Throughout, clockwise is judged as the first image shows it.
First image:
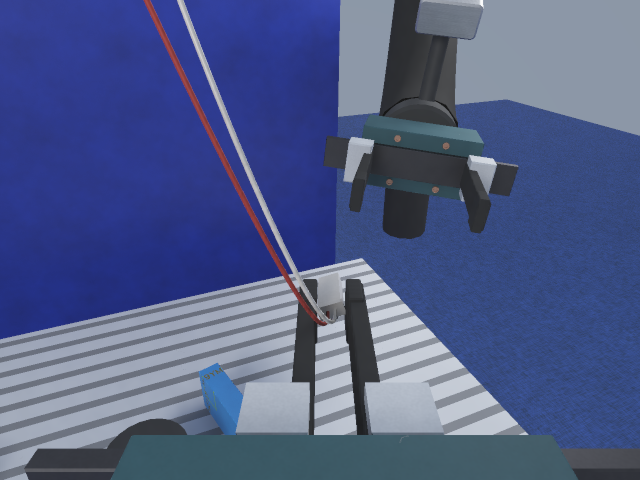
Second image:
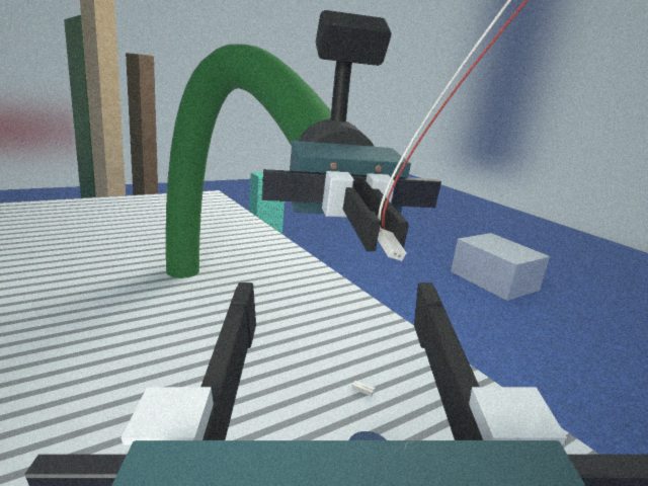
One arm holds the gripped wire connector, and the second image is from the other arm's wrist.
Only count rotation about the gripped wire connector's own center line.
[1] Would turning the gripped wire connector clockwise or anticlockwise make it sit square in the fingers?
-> clockwise
